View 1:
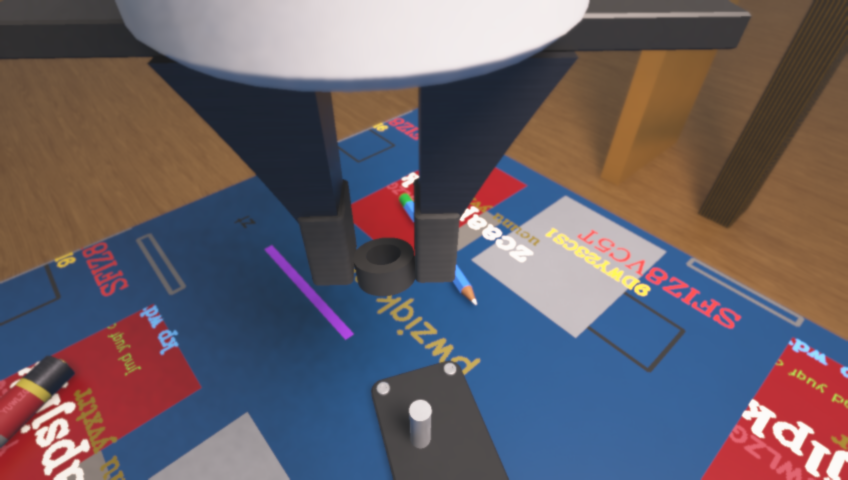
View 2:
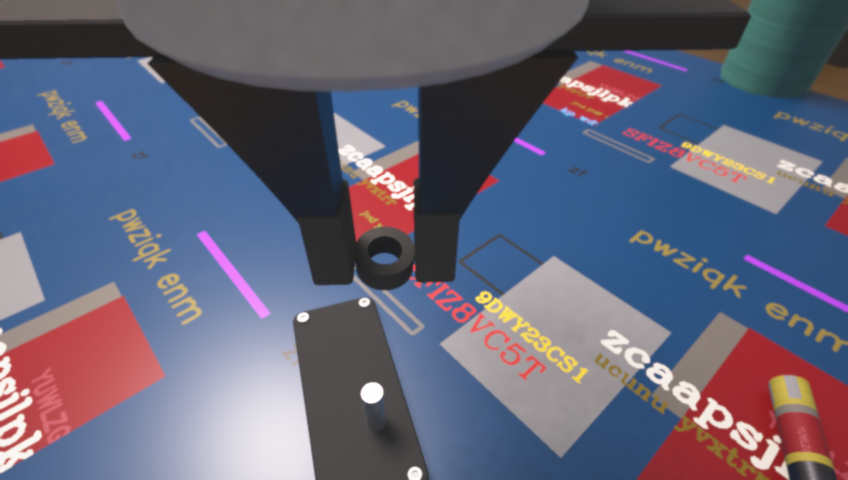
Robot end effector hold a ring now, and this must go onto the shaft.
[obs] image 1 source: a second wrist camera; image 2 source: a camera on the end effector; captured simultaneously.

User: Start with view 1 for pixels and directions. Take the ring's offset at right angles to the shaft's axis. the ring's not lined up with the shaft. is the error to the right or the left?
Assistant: to the left
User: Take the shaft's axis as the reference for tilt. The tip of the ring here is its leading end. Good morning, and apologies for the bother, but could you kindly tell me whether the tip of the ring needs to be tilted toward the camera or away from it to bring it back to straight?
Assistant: Away
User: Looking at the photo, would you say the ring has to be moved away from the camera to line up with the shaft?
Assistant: No
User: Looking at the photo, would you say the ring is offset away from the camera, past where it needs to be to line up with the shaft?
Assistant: Yes
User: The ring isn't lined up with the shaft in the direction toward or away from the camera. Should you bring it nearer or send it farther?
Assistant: Nearer
